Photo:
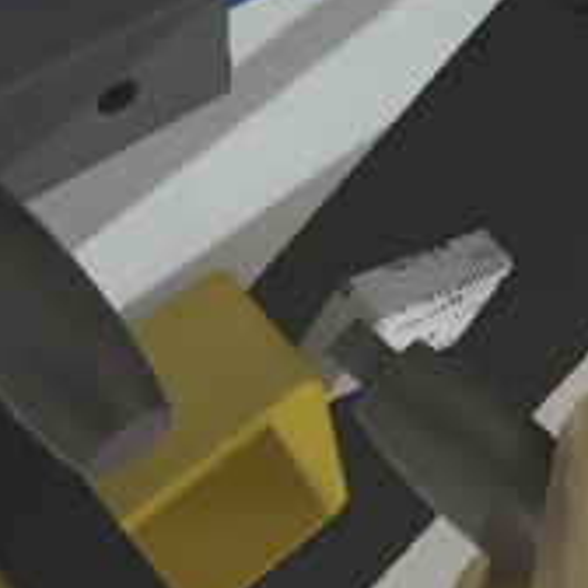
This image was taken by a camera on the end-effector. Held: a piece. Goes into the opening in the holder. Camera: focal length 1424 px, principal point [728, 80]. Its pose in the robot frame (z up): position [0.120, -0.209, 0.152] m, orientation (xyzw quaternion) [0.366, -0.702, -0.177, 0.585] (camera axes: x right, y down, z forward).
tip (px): [341, 334]
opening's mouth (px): [118, 96]
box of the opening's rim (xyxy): [96, 79, 140, 114]
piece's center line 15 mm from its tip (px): [482, 460]
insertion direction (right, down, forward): [-0.69, -0.68, 0.25]
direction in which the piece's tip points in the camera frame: [-0.75, -0.66, 0.02]
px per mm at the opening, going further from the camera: 6.0
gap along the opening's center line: 29.7 mm
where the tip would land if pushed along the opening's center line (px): [123, 81]

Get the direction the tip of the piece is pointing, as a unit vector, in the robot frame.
[0.22, 0.09, -0.97]

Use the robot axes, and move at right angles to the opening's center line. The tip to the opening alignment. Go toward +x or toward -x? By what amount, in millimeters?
1.4 mm -x

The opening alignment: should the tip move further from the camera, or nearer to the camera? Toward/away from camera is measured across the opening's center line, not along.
further

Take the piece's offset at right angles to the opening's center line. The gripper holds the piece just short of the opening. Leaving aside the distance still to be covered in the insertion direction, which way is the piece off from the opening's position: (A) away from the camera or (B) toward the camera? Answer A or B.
B

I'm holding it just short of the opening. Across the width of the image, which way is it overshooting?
To the right.

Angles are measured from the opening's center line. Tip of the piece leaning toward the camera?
Yes

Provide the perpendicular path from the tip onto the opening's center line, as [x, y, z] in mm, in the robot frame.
[-1.4, 1.3, 0.0]

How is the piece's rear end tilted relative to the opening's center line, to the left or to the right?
right

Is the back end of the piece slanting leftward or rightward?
It slants rightward.
